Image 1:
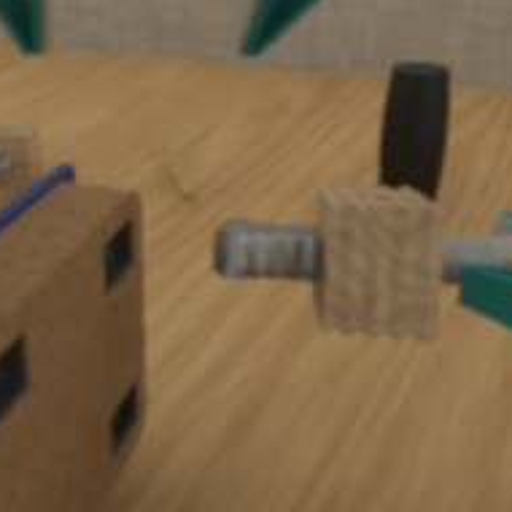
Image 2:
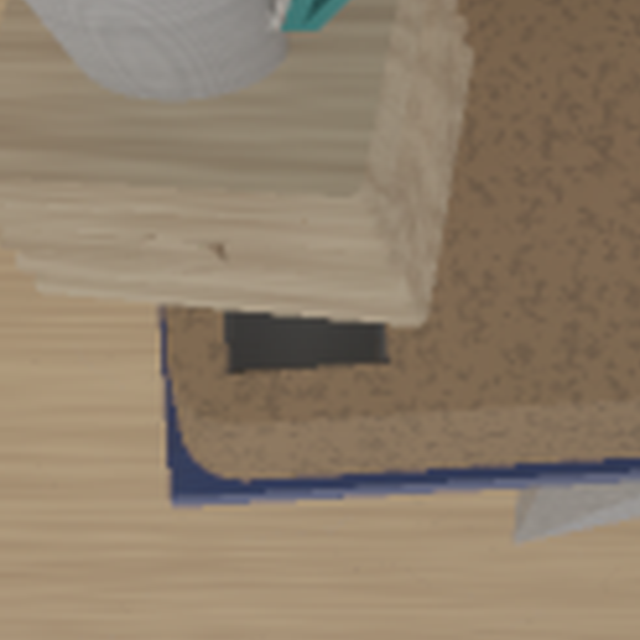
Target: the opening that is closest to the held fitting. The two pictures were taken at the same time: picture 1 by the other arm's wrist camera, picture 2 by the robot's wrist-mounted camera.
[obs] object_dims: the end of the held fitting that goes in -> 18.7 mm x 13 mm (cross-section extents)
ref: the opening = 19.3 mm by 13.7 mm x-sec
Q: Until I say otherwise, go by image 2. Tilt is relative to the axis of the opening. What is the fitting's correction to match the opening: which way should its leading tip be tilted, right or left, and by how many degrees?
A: Left, 12 degrees
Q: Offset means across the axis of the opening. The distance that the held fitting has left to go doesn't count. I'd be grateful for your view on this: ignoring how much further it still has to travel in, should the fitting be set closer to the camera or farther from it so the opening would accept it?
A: farther
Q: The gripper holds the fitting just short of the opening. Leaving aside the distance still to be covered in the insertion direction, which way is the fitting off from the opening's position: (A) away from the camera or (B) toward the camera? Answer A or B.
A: B
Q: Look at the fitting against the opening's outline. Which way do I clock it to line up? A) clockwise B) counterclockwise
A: B
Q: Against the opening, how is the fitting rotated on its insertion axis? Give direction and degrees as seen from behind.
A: Clockwise 16°
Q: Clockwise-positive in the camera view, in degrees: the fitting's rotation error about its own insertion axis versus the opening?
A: 16°
